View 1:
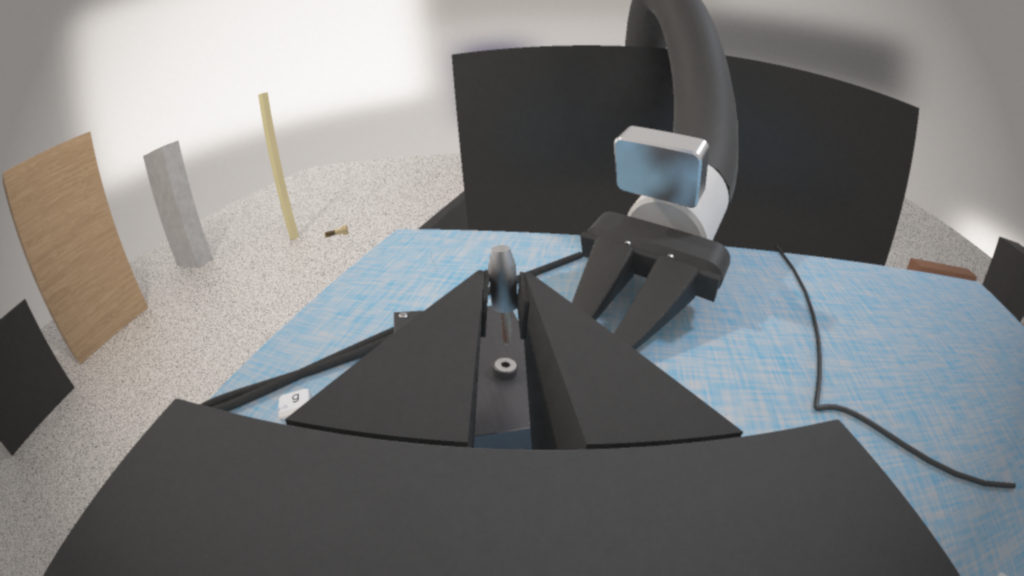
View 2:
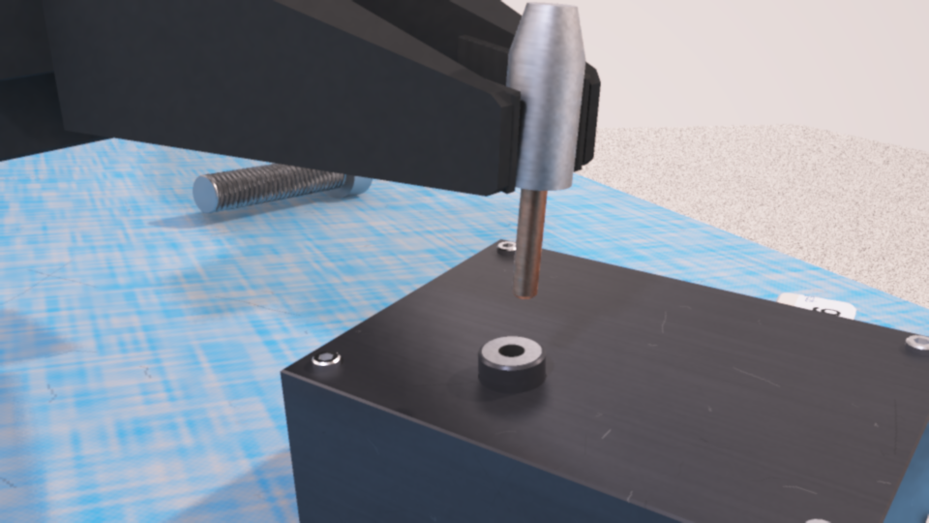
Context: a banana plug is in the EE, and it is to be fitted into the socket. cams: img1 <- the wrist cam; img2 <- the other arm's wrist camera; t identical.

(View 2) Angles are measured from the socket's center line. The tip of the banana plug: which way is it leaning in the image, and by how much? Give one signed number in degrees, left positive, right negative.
6°
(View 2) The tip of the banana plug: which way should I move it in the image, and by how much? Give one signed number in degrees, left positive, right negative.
-6°
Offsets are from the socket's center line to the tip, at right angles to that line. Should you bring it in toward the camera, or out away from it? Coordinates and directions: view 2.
Out away from it
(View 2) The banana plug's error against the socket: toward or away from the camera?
Toward
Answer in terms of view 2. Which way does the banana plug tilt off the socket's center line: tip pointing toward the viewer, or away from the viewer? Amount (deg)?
5° toward
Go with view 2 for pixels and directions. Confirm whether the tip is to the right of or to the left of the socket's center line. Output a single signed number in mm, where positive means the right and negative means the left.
2.0
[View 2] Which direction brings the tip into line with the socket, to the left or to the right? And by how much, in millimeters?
2.0 mm left
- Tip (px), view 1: (507, 341)
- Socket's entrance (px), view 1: (505, 364)
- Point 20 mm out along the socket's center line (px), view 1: (509, 327)
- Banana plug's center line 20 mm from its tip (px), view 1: (504, 301)
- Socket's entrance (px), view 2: (511, 350)
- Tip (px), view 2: (523, 296)
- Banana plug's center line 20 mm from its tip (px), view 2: (536, 168)
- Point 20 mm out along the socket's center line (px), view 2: (509, 234)
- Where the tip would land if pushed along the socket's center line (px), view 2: (524, 357)
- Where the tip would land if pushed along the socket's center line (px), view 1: (505, 360)
